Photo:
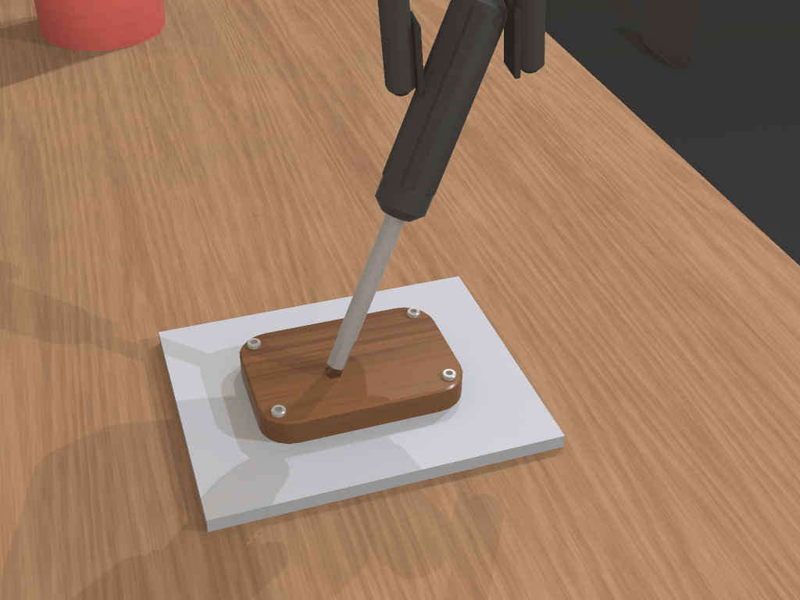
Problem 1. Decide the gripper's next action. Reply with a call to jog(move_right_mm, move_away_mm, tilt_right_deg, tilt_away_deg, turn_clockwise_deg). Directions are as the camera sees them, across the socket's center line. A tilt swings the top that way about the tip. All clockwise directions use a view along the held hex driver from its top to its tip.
jog(-0.7, 0.2, -22, -17, -6)

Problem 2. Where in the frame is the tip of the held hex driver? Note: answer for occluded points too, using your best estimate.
[335, 366]

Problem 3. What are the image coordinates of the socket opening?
[333, 372]

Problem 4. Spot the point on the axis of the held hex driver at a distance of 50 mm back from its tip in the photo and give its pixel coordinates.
[395, 216]

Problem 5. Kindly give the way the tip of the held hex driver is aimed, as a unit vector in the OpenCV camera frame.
[-0.37, 0.89, 0.28]

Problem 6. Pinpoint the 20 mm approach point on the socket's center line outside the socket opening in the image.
[331, 320]

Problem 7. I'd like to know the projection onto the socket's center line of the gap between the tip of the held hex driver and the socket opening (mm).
2 mm

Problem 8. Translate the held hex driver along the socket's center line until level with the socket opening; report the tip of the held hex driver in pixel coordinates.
[335, 372]

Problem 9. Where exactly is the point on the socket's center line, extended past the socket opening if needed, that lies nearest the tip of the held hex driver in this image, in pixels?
[332, 366]

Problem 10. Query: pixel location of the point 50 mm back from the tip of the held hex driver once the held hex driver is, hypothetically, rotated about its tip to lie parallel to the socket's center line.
[331, 227]
